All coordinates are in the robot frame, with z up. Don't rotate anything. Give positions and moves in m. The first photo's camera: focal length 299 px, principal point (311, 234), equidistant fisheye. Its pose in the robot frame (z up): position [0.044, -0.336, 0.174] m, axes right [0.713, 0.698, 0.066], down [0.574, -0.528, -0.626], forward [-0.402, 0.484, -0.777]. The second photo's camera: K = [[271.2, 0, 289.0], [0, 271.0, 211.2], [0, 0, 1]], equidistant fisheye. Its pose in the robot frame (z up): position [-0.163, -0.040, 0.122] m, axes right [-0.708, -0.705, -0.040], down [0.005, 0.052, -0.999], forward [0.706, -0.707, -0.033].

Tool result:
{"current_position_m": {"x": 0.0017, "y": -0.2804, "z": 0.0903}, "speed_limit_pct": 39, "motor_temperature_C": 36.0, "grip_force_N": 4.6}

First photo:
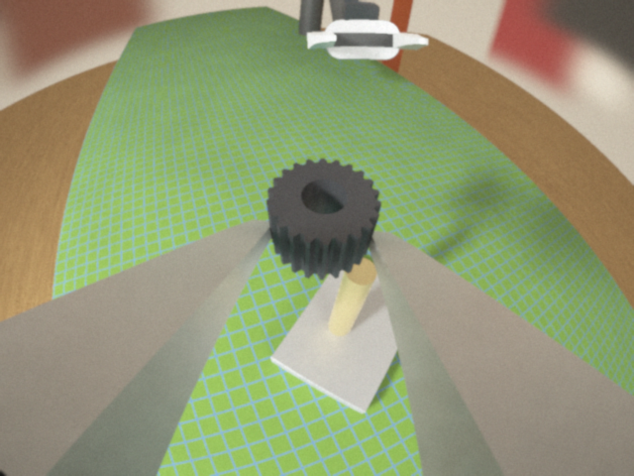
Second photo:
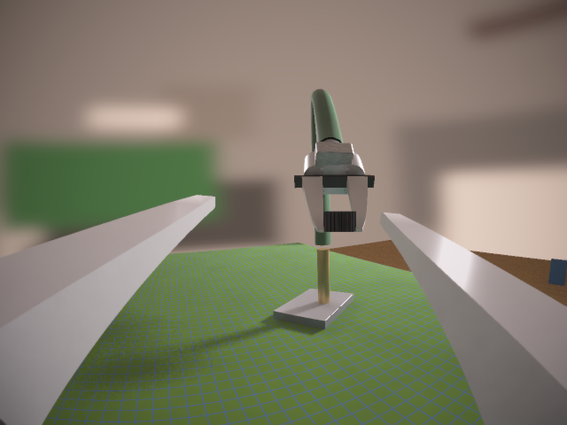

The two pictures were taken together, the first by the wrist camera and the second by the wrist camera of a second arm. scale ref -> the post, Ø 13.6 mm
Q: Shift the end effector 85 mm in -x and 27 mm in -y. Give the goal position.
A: {"x": -0.0833, "y": -0.3074, "z": 0.0903}
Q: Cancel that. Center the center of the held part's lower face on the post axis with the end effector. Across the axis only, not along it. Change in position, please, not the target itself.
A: {"x": 0.0150, "y": 0.0110, "z": 0.0000}
